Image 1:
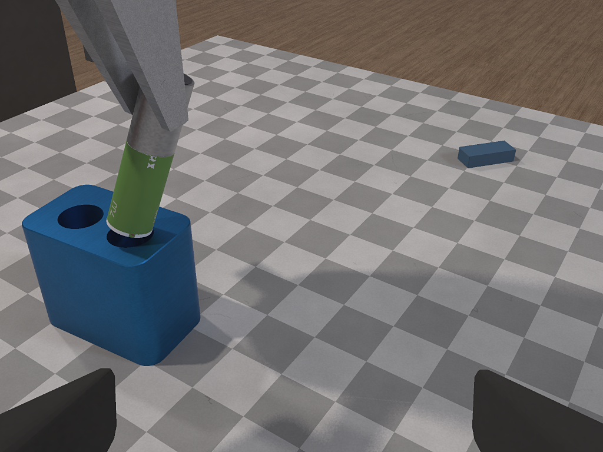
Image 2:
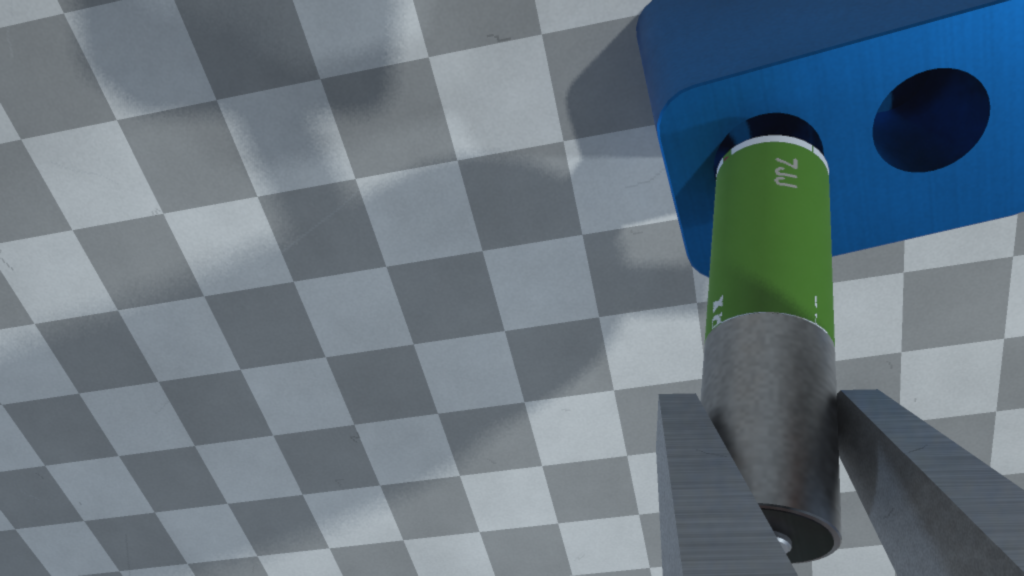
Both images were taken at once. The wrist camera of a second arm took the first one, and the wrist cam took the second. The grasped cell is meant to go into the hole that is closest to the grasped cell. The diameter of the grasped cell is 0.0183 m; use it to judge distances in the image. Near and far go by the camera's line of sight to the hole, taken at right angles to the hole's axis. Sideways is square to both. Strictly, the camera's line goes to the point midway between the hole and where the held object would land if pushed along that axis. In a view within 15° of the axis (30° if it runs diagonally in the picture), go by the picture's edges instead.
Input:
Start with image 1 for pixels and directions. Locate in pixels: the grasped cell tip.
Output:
x=129, y=226
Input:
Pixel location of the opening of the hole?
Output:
x=130, y=234
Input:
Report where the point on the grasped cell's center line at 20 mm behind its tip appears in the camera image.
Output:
x=140, y=183
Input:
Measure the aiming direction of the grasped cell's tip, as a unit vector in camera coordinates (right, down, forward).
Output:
[-0.34, 0.84, 0.42]
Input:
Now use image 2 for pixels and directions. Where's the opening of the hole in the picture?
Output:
x=768, y=163
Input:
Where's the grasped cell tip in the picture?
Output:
x=771, y=174
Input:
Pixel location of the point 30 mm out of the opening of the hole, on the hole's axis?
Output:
x=807, y=253
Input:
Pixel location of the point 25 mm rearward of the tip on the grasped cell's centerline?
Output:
x=769, y=289
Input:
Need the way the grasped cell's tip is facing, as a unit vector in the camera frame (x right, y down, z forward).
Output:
[0.19, -0.78, 0.59]
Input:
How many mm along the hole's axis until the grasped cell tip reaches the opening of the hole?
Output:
4.0 mm
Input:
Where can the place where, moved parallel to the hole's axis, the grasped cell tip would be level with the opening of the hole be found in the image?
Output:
x=767, y=163
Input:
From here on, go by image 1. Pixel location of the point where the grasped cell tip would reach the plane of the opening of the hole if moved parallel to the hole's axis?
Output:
x=130, y=234
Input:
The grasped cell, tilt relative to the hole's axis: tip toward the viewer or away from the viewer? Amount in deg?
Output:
1° toward
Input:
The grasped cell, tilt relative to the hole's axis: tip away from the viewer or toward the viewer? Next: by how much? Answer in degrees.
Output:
1° toward
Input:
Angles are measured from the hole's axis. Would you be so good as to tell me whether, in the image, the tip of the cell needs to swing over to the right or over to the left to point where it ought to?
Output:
It needs to swing 21° over to the right.
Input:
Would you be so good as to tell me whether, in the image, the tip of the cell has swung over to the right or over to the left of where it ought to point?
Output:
It has swung 21° over to the left.
